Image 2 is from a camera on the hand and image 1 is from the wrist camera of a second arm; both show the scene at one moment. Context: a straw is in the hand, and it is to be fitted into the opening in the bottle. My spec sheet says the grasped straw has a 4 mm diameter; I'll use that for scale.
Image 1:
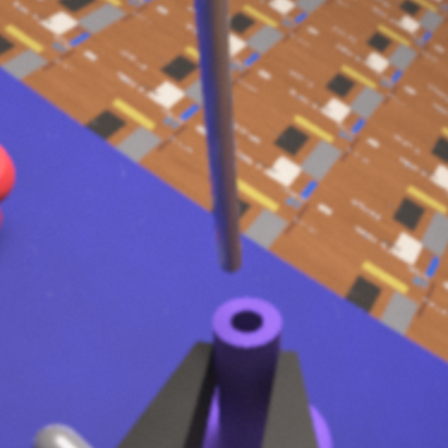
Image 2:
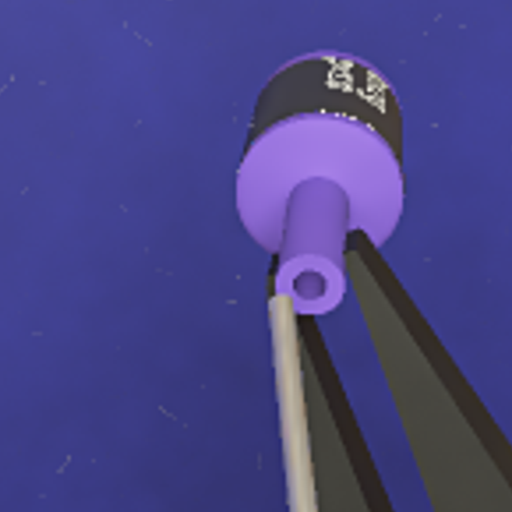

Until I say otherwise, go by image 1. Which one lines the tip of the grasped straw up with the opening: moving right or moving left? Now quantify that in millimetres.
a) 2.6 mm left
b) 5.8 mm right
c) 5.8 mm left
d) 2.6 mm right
d
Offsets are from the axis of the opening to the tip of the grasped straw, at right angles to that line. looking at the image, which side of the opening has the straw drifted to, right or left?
left
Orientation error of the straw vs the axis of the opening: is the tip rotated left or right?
Right
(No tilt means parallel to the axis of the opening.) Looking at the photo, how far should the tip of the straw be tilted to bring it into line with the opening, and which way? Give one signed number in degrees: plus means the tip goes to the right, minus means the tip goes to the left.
-2°
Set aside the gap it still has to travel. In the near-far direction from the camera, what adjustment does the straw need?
Move it nearer the camera.
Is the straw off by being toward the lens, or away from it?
Away from the lens, 4.1 mm.
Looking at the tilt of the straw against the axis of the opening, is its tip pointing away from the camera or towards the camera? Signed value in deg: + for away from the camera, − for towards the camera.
19
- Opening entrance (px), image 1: (246, 321)
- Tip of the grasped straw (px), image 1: (230, 262)
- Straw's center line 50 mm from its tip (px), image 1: (214, 57)
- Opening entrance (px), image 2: (310, 285)
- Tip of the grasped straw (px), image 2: (280, 302)
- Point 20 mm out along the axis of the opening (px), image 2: (303, 348)
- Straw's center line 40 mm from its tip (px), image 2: (303, 508)
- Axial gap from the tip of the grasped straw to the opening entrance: 9.9 mm
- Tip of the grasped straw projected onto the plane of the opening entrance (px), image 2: (284, 273)
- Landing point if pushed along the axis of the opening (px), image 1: (231, 305)
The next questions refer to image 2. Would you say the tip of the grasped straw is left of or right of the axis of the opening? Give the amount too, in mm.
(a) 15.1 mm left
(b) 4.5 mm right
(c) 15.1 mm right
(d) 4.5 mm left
d
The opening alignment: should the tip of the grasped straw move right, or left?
Right
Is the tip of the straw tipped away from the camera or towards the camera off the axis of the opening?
Towards
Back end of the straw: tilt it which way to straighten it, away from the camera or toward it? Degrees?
Toward the camera, 16°
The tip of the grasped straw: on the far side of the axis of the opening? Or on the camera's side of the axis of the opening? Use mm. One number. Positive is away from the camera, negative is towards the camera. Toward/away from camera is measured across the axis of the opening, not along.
-1.8
